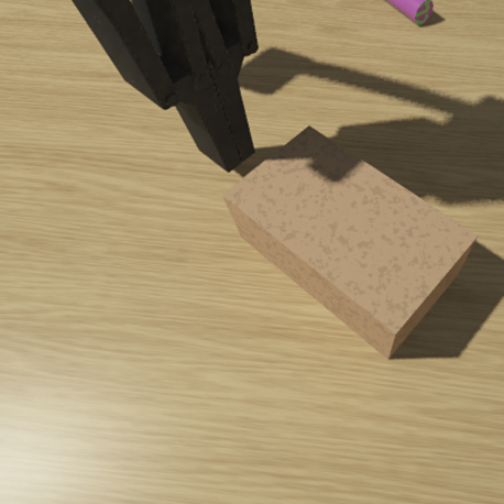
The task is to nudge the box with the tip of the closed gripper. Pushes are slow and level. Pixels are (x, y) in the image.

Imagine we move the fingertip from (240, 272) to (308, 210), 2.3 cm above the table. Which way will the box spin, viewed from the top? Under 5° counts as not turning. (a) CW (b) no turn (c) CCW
a
